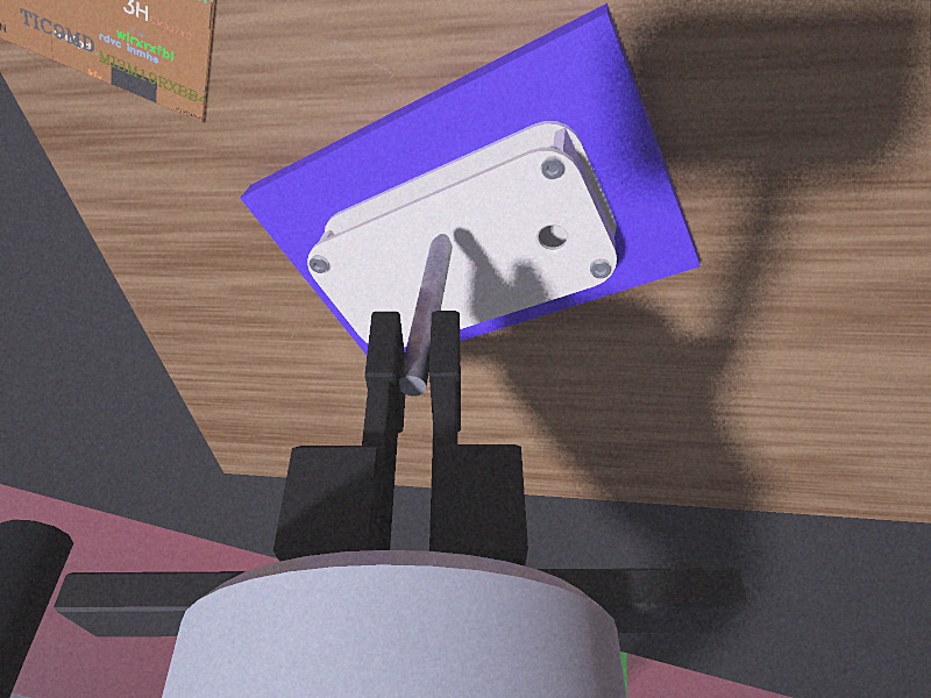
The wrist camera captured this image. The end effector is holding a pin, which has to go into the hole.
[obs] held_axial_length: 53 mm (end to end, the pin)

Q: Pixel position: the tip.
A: (442, 239)
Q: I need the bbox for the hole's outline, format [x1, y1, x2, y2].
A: [537, 226, 566, 251]
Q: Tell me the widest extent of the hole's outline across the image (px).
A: 29 px
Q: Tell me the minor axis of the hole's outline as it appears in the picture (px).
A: 24 px
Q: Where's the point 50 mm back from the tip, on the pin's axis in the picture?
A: (414, 374)
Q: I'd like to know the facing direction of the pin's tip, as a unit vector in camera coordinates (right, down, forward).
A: [0.09, -0.67, 0.73]
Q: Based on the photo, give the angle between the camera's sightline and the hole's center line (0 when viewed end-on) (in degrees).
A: 33°
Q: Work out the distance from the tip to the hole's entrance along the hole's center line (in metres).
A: 0.011 m
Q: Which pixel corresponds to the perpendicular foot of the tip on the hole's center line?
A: (549, 263)
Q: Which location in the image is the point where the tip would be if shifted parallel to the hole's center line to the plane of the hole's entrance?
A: (450, 216)
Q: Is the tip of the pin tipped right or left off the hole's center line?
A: Left
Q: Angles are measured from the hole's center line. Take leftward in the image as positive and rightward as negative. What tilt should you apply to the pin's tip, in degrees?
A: -4°
